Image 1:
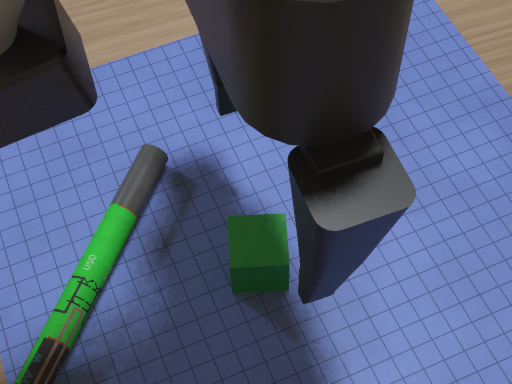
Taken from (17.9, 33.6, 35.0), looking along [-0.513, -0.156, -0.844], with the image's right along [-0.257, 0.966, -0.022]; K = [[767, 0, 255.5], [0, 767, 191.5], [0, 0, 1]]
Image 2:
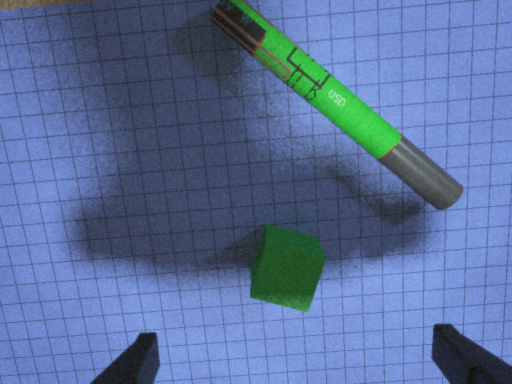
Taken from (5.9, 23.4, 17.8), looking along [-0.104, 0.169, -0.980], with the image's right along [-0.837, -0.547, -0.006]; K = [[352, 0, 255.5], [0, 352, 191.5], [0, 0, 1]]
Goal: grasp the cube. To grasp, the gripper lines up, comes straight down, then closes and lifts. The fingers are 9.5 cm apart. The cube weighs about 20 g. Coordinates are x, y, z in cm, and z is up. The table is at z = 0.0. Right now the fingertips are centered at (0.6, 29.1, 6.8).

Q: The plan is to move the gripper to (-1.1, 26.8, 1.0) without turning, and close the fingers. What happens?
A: It's held firmly, and lifts cleanly.

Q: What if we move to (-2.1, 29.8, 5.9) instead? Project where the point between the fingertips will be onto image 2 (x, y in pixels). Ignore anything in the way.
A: (339, 379)

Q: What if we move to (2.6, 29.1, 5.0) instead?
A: (248, 292)

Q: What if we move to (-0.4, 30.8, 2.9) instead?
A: (283, 332)

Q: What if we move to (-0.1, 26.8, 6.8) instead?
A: (348, 305)

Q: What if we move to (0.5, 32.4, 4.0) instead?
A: (249, 362)
